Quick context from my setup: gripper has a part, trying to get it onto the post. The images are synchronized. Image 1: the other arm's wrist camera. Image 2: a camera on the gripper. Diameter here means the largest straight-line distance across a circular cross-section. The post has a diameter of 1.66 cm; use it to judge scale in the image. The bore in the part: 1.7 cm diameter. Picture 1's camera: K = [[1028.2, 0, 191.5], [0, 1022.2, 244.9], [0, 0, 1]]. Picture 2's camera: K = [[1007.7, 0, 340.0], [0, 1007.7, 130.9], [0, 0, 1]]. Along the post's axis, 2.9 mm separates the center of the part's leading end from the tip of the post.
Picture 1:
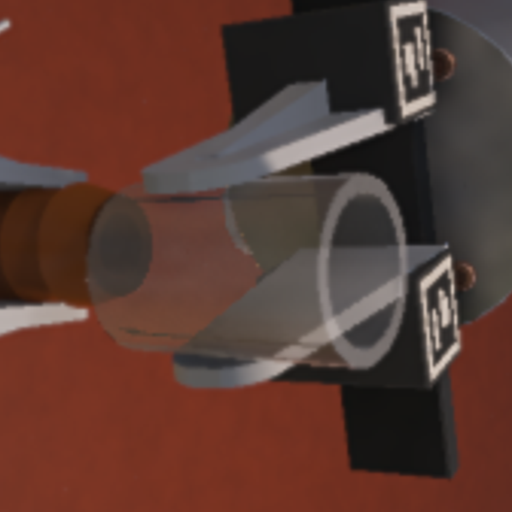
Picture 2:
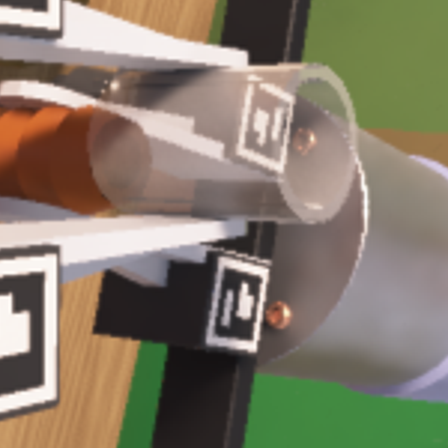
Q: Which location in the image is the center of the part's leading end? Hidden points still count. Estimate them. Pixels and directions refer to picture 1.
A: (141, 266)
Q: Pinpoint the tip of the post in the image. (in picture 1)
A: (120, 245)
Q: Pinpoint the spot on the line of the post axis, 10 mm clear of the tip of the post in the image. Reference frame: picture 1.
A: (184, 245)
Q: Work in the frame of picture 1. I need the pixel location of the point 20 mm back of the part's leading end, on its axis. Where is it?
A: (279, 269)
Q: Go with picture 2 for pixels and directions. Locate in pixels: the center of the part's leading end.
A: (138, 142)
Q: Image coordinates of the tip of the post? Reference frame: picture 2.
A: (122, 160)
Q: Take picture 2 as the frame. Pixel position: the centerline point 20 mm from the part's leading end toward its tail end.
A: (250, 143)
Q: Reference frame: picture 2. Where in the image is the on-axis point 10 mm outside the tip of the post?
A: (175, 161)
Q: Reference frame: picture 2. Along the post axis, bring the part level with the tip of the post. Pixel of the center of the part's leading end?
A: (123, 142)
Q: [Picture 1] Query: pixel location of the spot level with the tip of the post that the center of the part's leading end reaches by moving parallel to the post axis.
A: (123, 266)
